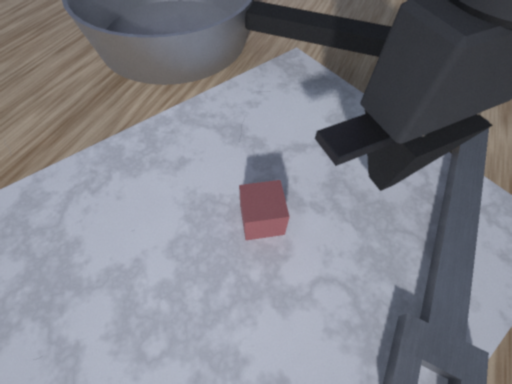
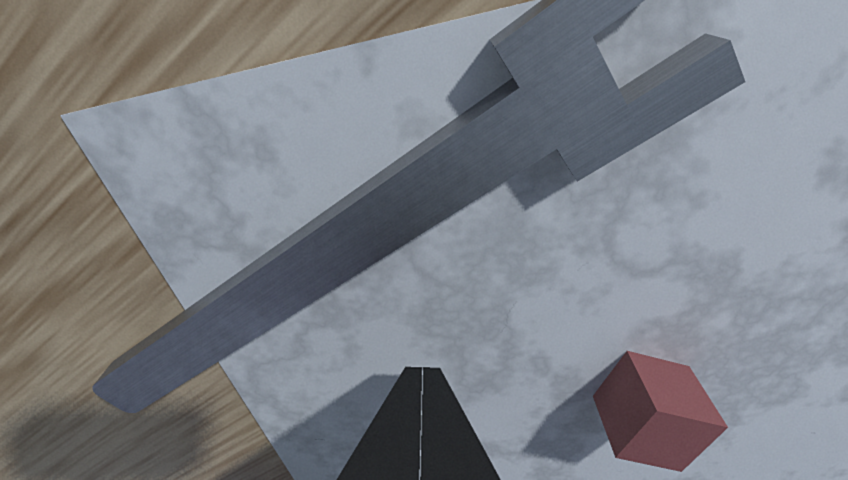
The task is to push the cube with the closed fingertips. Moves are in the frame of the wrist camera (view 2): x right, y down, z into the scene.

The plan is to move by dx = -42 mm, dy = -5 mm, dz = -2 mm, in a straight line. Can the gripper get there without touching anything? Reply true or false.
true

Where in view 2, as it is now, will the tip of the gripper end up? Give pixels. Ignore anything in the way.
(294, 365)
